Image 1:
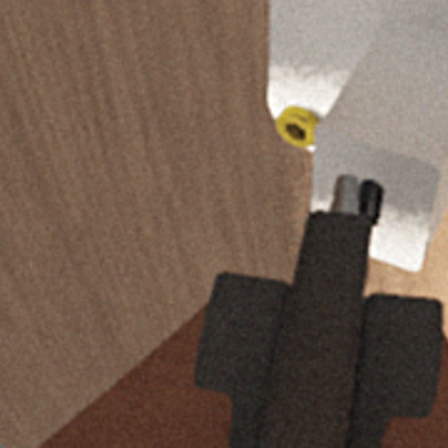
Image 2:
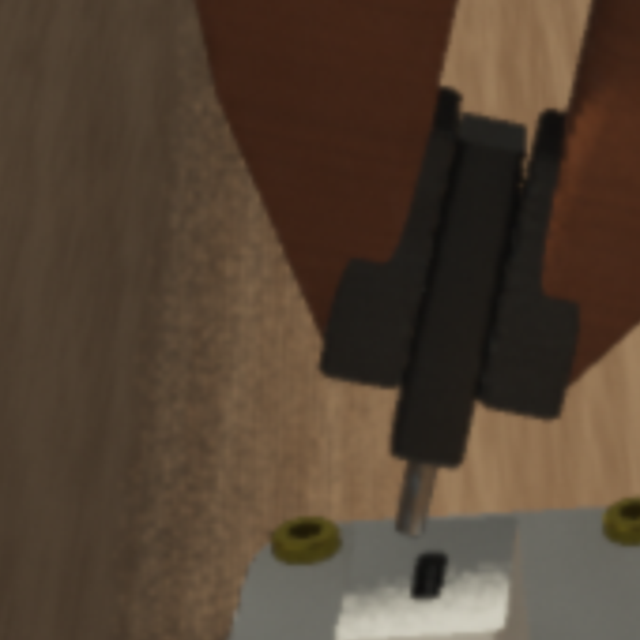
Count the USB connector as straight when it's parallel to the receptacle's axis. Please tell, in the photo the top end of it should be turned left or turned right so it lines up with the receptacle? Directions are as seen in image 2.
left
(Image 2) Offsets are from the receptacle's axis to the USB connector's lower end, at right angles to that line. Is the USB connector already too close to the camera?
No
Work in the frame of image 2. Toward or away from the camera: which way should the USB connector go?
Toward the camera
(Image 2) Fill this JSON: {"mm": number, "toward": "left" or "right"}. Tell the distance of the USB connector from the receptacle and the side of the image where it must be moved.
{"mm": 1.0, "toward": "right"}
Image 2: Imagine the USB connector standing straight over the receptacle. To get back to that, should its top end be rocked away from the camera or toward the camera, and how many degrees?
Toward the camera, 7 degrees.
